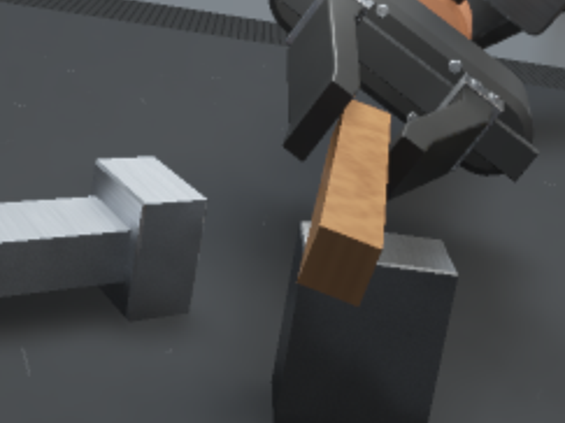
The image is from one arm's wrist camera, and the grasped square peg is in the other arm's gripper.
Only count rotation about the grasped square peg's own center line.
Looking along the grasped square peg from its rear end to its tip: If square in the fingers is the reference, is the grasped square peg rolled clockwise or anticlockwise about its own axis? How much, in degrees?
16 degrees clockwise
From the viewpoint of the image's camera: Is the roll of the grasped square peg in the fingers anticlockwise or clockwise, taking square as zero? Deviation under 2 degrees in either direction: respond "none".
Anticlockwise
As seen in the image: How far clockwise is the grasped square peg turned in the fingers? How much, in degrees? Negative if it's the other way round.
-16
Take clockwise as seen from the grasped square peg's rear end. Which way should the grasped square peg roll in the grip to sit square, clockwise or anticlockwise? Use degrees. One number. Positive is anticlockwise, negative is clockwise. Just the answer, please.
16
